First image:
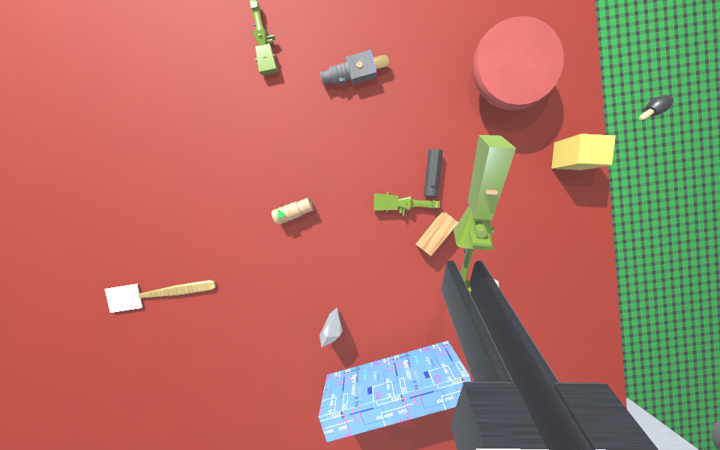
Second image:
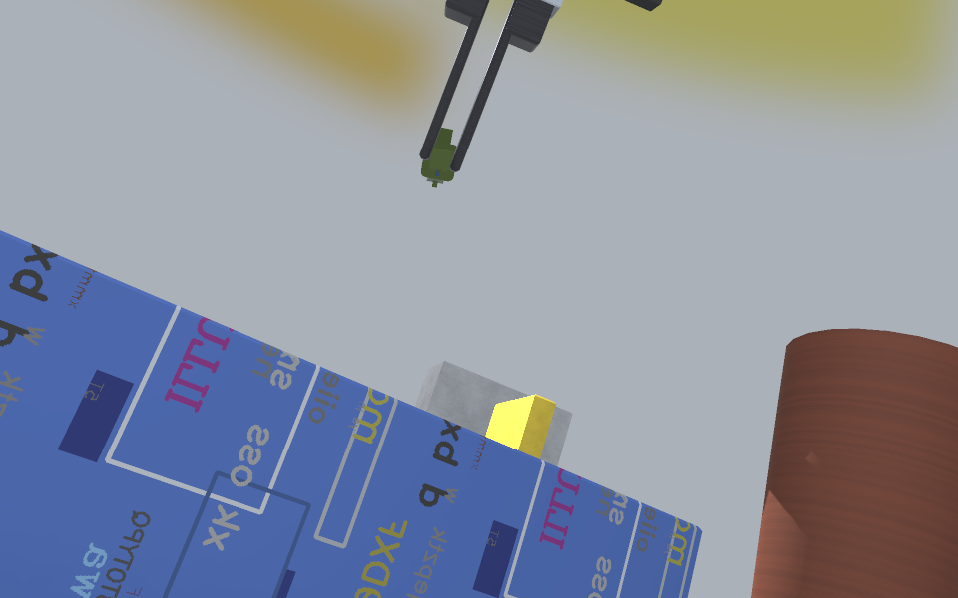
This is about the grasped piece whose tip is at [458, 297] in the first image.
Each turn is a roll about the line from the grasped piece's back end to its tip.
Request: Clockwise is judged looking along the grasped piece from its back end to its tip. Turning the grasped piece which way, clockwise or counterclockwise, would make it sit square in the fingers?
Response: Counterclockwise

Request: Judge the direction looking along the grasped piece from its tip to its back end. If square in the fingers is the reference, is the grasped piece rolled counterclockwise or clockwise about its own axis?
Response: Counterclockwise
